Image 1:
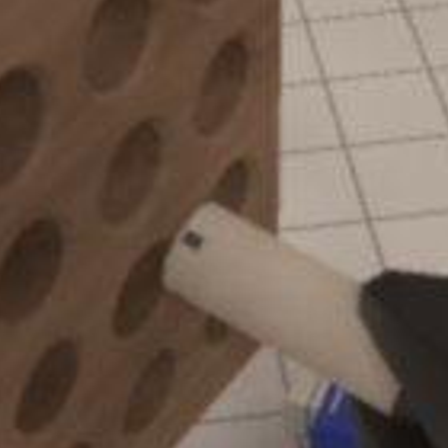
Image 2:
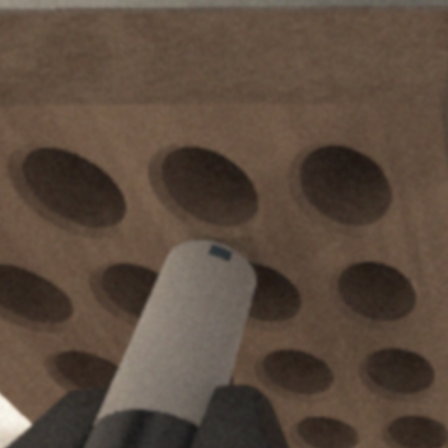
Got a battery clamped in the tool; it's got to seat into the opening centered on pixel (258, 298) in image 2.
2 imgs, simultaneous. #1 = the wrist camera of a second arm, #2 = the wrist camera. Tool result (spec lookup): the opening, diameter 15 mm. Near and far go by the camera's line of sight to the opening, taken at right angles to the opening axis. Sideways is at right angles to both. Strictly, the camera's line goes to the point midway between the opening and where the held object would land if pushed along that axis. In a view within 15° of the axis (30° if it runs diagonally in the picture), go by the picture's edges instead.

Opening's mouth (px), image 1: (148, 294)
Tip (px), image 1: (188, 245)
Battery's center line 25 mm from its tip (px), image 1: (334, 325)
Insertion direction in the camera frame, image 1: [-0.81, -0.39, 0.44]
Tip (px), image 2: (212, 272)
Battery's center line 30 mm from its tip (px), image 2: (169, 396)
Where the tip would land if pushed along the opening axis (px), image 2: (217, 264)
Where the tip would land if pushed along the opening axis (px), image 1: (176, 240)
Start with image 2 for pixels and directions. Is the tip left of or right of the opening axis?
Left
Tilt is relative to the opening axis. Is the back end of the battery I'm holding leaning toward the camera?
Yes.
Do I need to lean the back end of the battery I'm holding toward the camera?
No.
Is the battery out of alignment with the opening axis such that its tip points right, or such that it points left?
Left
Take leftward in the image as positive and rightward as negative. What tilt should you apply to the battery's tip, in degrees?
-6°
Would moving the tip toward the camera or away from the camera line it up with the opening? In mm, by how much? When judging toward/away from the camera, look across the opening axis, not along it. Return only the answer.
Away, 3.2 mm
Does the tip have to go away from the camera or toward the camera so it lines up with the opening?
Away
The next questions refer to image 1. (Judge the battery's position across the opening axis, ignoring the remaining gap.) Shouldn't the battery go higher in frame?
No
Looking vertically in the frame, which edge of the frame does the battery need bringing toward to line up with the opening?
The bottom edge
